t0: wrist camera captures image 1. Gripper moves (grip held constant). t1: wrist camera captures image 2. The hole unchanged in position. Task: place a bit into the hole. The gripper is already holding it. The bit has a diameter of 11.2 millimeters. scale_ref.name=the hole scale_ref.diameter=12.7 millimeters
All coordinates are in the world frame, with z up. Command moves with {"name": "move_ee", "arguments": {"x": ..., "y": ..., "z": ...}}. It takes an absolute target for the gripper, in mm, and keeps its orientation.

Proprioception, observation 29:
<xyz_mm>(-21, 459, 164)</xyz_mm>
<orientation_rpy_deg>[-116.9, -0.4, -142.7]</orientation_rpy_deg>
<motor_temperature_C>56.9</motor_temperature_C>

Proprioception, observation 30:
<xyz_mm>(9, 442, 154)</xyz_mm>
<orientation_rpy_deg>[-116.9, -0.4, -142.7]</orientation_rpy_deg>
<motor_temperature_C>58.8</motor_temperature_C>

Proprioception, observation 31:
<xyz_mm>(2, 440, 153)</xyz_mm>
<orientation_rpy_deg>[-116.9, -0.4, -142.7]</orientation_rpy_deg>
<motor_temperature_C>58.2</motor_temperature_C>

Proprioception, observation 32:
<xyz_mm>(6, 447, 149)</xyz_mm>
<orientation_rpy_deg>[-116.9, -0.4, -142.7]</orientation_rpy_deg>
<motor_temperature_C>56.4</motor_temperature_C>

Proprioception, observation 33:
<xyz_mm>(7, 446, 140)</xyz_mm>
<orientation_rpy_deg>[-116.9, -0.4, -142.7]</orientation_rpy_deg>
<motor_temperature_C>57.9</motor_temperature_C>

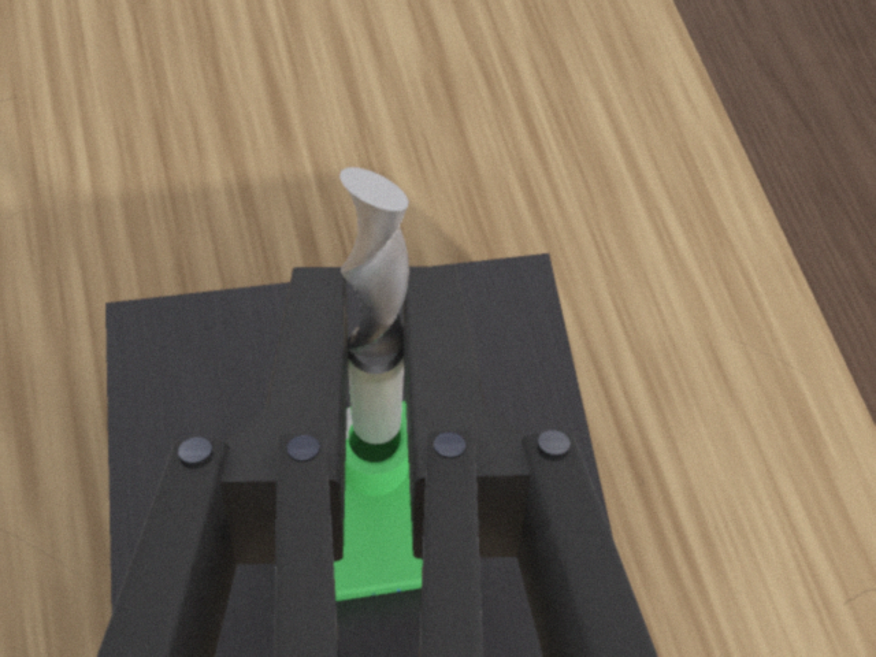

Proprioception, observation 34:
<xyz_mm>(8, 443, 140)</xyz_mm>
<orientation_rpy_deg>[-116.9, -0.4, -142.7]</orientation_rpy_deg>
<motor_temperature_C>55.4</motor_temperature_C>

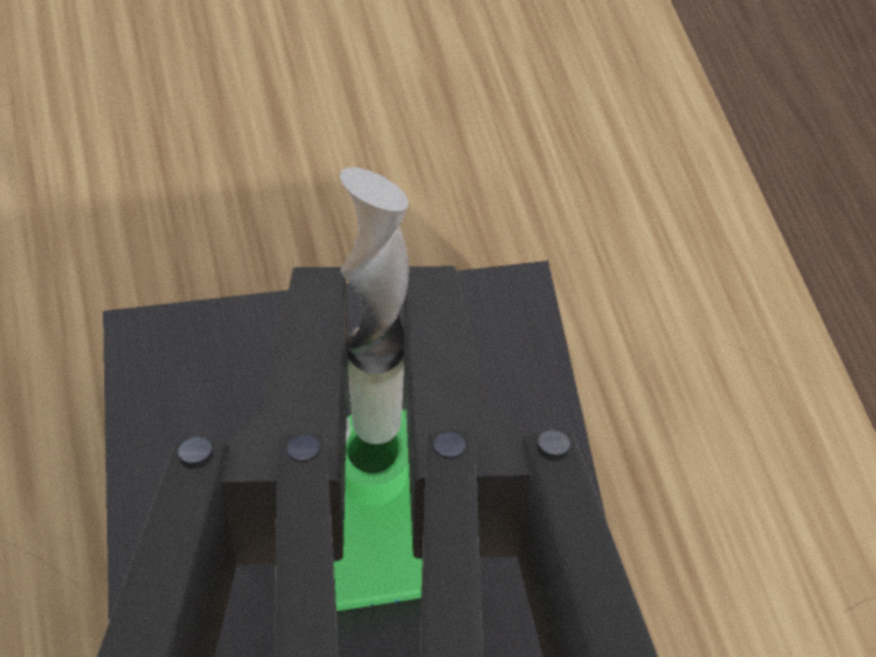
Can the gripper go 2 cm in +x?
{"name": "move_ee", "arguments": {"x": 28, "y": 443, "z": 140}}
